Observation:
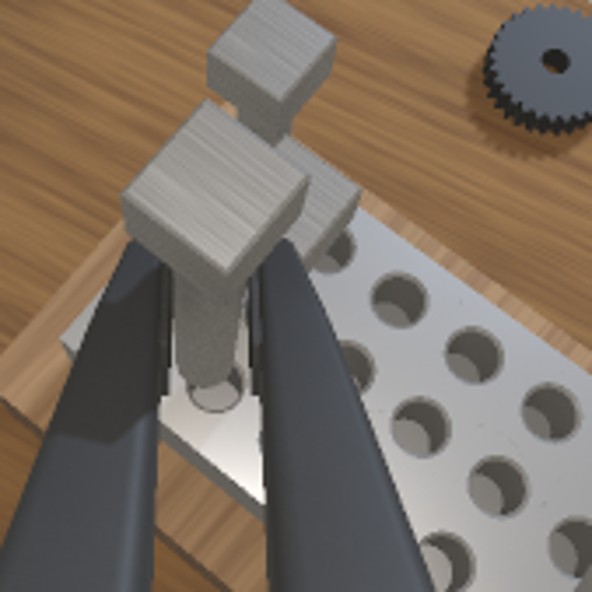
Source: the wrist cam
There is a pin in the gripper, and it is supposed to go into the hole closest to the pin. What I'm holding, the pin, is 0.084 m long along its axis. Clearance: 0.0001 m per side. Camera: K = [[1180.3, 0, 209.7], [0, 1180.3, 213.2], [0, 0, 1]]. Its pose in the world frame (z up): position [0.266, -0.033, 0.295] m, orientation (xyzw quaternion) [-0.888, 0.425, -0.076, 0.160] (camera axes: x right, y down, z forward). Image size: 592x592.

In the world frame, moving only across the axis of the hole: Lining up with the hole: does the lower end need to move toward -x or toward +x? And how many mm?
+x, 2.6 mm
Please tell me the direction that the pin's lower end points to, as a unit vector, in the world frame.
[0.00, 0.02, -1.00]
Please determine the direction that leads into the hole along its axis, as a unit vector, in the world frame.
[0.00, 0.00, -1.00]
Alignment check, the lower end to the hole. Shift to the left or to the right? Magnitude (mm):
right, 2.1 mm
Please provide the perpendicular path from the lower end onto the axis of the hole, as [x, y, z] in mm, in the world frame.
[2.6, -0.6, 0.0]
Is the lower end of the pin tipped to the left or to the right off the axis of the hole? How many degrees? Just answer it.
left, 1°
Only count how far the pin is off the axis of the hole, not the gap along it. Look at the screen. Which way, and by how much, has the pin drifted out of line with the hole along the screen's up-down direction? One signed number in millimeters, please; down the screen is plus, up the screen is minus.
+1.6 mm
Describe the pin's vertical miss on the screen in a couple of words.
Too far down
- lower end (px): x=204, y=359
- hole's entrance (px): x=215, y=383
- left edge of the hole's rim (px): x=189, y=383
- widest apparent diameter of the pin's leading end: 58 px
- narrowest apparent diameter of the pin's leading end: 56 px
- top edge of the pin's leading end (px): x=204, y=331
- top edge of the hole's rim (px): x=215, y=357
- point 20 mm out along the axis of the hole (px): x=216, y=359
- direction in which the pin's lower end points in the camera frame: [-0.02, 0.34, 0.94]
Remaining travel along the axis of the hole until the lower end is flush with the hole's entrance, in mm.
Can't tell exactly from nearly end-on: about 22 to 46 mm. A look from the side would settle it.
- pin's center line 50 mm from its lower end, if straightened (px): x=202, y=272
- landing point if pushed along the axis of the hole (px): x=205, y=391
